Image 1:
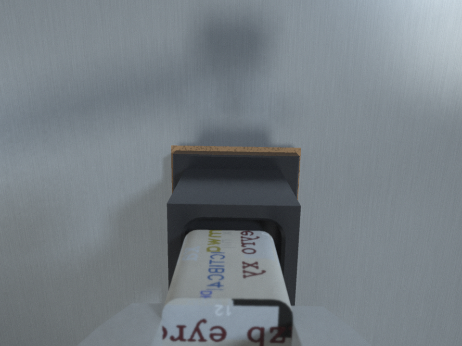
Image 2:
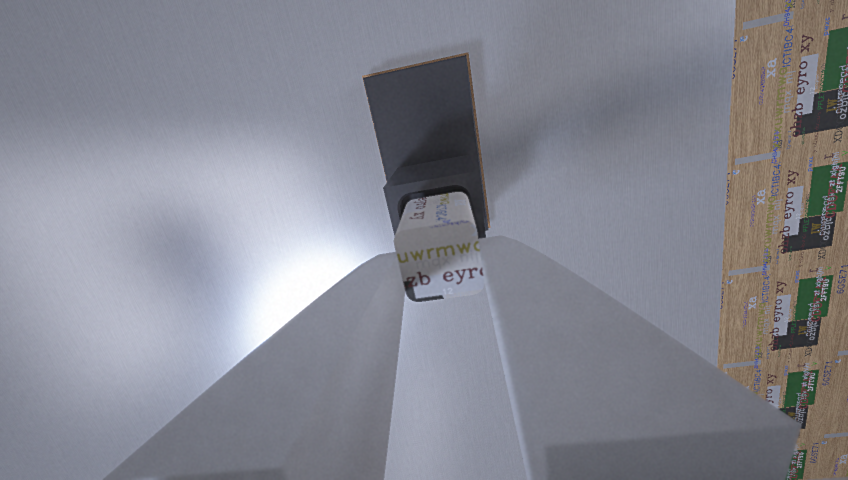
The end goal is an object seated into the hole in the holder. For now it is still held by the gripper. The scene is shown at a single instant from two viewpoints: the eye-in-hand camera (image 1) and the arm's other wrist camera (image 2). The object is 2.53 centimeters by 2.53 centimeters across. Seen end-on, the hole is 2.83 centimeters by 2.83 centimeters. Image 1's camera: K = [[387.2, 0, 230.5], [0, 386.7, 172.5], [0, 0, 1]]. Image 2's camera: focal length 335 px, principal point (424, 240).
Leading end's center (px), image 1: (228, 272)
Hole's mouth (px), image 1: (232, 266)
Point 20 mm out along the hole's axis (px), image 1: (232, 304)
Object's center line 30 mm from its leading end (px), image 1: (227, 339)
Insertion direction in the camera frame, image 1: [0.00, -0.23, 0.97]
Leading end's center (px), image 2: (440, 225)
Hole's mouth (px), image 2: (437, 224)
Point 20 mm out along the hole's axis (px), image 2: (436, 242)
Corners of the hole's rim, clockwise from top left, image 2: (397, 197), (466, 185), (476, 249), (411, 259)
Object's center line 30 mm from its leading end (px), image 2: (439, 256)
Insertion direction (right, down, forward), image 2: [0.05, -0.37, 0.93]
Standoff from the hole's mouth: 0.003 m
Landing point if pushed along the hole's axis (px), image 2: (440, 223)
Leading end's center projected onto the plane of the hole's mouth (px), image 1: (228, 267)
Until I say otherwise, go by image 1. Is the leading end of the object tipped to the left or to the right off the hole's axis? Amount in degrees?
0°
